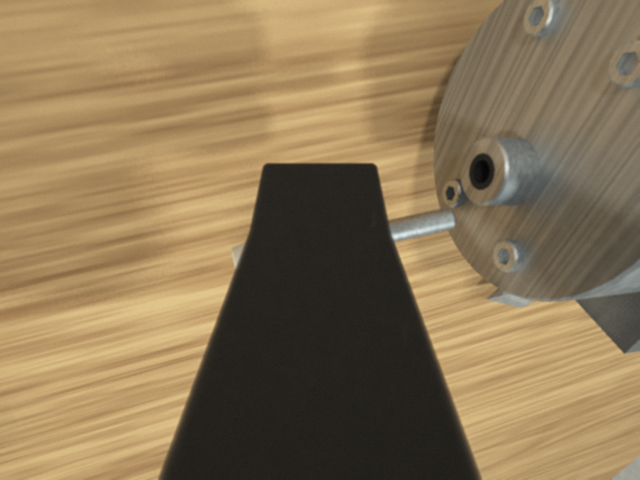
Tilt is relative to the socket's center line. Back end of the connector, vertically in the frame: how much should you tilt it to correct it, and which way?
10°, up

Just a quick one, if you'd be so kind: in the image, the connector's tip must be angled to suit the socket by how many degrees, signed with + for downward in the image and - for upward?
+10°

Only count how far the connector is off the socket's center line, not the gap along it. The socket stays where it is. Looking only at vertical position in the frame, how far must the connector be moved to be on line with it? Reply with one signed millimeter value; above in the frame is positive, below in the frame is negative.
+8.3 mm

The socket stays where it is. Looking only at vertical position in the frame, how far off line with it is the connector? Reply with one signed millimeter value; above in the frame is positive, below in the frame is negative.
-8.3 mm

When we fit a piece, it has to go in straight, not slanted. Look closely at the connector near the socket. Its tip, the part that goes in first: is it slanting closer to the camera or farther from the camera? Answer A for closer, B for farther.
A

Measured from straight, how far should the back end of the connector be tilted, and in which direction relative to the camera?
8°, toward the camera

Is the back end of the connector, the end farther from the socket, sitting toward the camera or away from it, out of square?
Away from it
